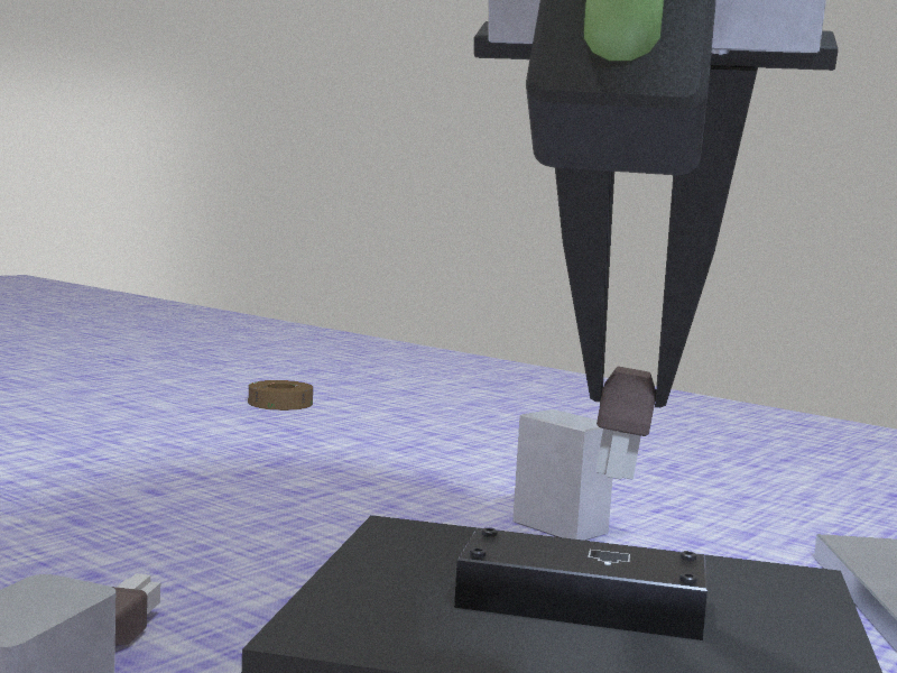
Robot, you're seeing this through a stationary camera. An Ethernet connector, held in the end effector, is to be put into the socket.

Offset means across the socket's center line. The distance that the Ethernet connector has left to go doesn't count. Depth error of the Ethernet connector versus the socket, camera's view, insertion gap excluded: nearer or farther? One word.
nearer

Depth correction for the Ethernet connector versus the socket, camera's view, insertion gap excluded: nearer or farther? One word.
farther

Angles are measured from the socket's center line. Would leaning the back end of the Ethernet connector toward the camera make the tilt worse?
Yes

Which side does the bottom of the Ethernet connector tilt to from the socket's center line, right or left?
left

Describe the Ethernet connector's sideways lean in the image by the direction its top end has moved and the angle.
Right, 5°
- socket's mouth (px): [609, 555]
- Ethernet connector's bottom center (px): [614, 473]
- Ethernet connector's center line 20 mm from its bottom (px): [626, 411]
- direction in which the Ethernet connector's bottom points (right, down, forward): [-0.14, 0.97, 0.20]
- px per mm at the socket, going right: 3.2
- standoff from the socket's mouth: 28.9 mm
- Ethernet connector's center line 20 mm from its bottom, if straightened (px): [619, 410]
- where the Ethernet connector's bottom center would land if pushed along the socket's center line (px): [607, 562]
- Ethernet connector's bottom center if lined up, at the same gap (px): [616, 467]
